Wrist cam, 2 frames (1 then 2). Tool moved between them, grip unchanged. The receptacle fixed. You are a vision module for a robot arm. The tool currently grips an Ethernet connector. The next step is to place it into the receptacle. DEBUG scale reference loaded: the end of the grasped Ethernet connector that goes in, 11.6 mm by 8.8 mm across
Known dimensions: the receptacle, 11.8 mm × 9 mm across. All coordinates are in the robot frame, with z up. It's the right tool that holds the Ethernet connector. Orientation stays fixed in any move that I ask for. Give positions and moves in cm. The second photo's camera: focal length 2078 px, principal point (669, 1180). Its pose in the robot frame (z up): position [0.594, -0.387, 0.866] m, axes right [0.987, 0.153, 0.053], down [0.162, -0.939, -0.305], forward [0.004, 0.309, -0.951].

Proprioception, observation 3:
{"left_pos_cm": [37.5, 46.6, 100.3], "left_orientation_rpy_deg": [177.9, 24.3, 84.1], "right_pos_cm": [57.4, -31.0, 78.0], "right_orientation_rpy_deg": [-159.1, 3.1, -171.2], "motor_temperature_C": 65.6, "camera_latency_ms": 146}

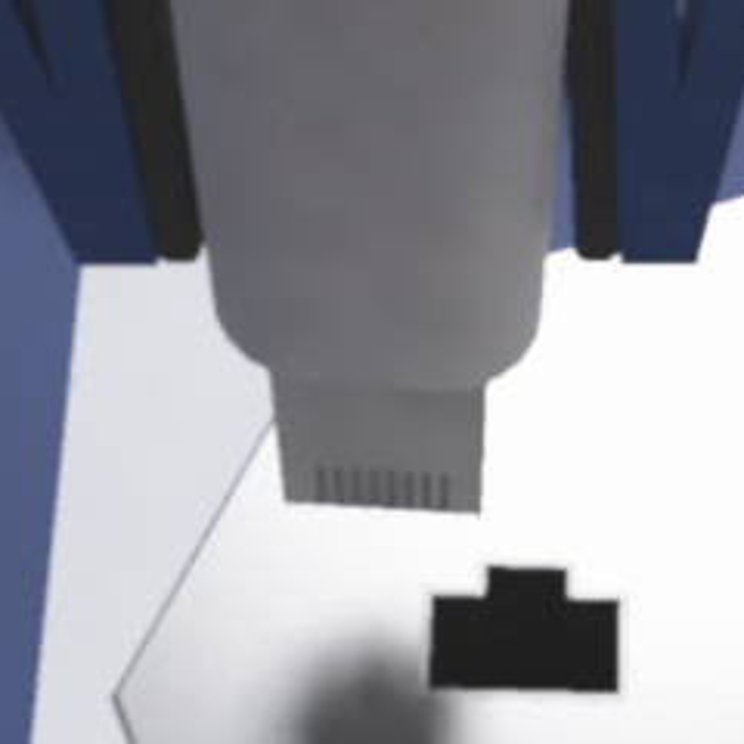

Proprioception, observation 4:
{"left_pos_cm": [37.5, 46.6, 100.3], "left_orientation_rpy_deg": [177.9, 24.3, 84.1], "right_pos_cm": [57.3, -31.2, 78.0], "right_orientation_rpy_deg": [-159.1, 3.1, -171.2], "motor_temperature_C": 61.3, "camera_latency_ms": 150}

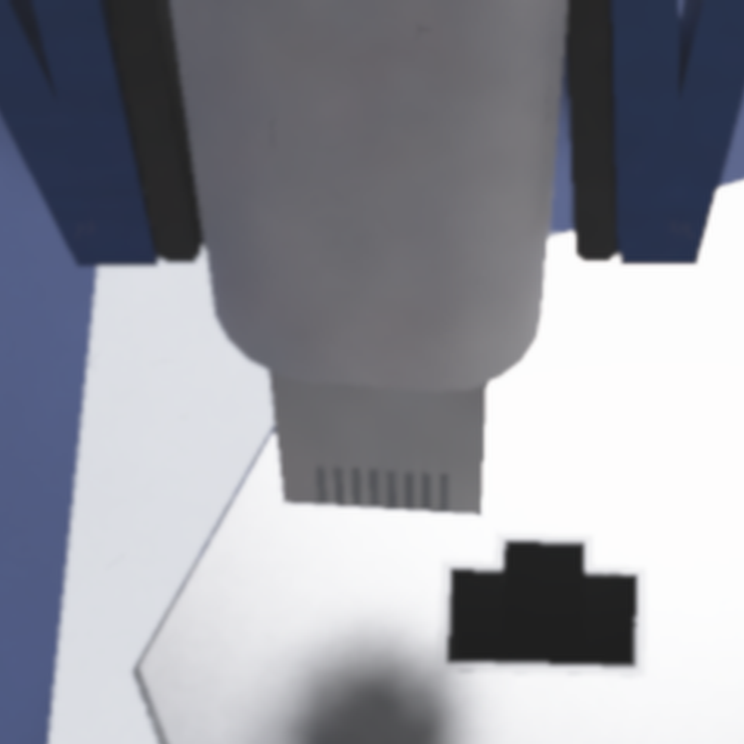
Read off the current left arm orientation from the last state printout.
[177.9, 24.3, 84.1]
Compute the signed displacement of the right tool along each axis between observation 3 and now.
[-0.1, -0.2, 0.0]
